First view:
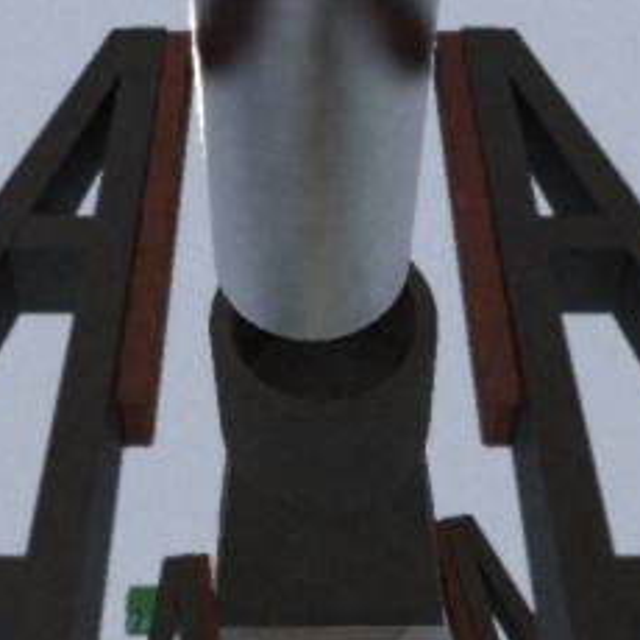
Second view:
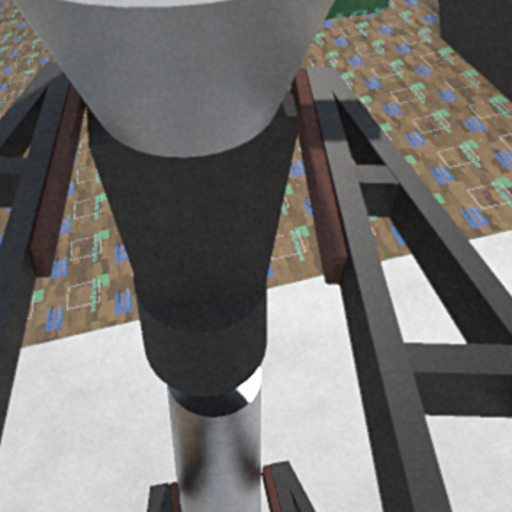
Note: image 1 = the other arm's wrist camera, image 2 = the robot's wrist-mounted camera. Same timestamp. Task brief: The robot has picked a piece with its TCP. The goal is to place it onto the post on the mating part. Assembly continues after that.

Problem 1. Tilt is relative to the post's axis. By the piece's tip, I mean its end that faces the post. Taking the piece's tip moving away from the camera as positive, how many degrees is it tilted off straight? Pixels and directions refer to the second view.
5.0°

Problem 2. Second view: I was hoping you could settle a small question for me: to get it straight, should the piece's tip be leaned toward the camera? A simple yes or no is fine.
Yes

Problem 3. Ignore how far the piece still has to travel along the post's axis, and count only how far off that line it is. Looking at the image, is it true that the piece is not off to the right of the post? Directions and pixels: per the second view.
Yes

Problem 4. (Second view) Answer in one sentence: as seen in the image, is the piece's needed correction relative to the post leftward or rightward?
Its needed correction is rightward.

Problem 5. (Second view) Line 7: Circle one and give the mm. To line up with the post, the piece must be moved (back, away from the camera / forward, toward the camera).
Back, away from the camera, 0.9 mm

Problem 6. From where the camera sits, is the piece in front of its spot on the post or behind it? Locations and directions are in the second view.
in front
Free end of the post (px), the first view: [311, 250]
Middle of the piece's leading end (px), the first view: [323, 316]
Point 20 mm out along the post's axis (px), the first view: [310, 346]
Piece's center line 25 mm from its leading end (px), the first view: [325, 436]
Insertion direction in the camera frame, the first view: [0.00, -0.68, -0.73]
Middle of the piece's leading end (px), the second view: [205, 337]
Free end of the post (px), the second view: [213, 373]
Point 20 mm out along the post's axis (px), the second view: [209, 305]
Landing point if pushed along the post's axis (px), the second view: [207, 377]
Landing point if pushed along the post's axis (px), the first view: [324, 256]

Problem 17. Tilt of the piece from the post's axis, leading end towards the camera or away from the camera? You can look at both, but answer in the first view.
Away

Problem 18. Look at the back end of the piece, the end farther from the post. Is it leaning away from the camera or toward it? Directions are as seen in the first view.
Toward it
